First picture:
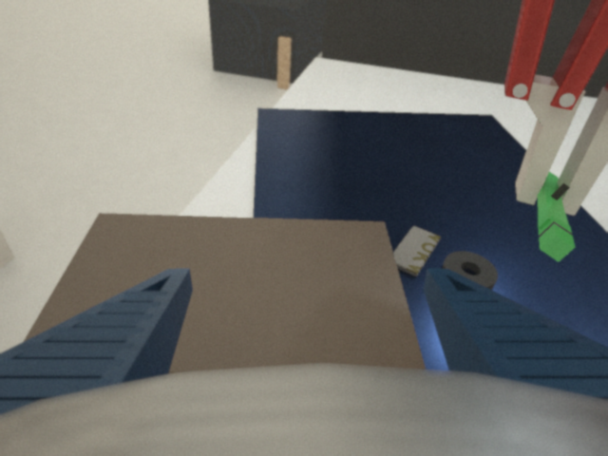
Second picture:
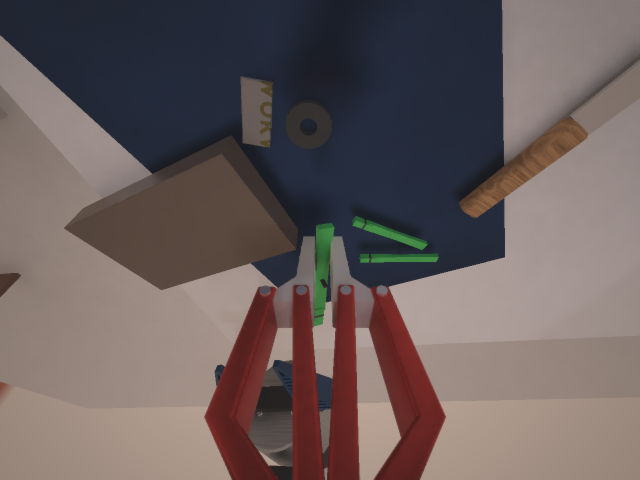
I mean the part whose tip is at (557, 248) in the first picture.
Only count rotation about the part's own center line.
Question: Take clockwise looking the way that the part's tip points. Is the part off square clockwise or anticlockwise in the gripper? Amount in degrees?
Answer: 20° anticlockwise

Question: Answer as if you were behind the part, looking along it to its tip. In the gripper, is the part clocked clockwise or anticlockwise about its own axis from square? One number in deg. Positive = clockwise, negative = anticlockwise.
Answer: -20

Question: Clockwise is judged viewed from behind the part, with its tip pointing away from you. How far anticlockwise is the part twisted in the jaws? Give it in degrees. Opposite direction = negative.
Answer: +20
